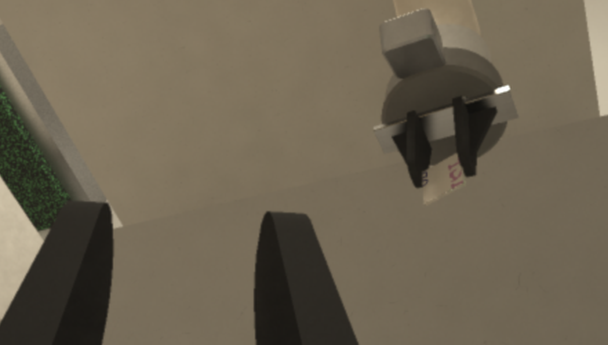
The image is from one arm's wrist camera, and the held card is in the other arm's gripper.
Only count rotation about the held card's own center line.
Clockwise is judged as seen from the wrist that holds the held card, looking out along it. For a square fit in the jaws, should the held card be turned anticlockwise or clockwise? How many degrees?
Anticlockwise, 17°

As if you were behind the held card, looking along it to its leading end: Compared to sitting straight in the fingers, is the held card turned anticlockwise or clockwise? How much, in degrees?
Clockwise, 17°
